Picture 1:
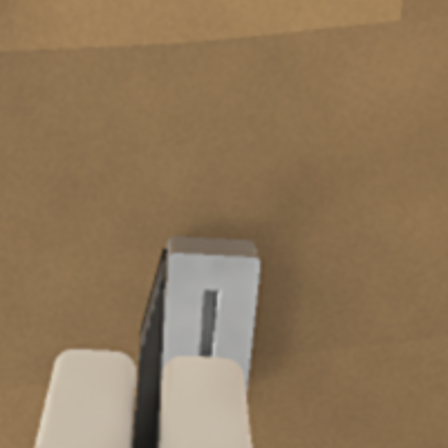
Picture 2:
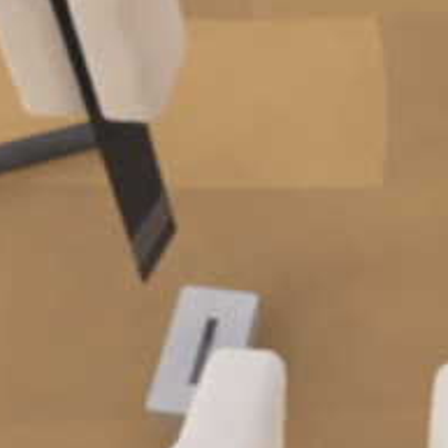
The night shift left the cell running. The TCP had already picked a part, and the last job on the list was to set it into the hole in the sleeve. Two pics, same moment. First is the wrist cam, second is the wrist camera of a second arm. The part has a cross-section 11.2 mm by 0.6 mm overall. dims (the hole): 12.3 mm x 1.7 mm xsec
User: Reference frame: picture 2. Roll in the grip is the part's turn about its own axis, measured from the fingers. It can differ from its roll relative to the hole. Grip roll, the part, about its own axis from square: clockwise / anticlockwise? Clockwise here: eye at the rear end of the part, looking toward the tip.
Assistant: Clockwise

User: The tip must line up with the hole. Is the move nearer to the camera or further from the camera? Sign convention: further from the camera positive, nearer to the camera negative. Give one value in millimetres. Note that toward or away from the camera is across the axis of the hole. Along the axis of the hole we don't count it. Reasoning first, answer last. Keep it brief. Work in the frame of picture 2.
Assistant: Picture 2: tip at (159, 255), hole at (204, 349)
Picture 1: tip at (153, 288), hole at (208, 332)
Let g be the gap along the axis, d the offset away from picture 2's camera, and s the offset to the right in picture 2
s ≈ -3.5 mm
In picture 2 it looks 15.5 mm out along the axis: 0.56 g + 0.83 d + 0.02 s = 15.5
In picture 1 it looks -6.5 mm out along the axis: 0.44 g - 0.88 d - 0.18 s = -6.5
Solving: g = 9.1 mm, d = 12.6 mm
Answer: -12.6

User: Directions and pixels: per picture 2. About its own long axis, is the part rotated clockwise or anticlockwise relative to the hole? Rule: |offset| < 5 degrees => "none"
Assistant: Clockwise

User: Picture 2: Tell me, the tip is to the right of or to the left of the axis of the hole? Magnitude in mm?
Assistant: 3.5 mm left
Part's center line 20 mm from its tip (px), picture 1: (149, 359)
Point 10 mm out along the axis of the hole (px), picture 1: (213, 366)
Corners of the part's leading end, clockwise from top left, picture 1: (162, 248), (167, 249), (145, 327), (140, 326)
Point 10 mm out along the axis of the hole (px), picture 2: (196, 311)
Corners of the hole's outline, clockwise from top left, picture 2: (207, 316), (218, 317), (199, 383), (188, 382)
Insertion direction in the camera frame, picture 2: [0.00, 0.65, 0.76]
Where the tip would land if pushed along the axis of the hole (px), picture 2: (168, 290)
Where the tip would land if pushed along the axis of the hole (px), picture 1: (152, 261)

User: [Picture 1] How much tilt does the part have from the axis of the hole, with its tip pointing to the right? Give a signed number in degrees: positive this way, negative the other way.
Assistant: 3

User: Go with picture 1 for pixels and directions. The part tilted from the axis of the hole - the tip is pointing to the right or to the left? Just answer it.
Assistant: Right
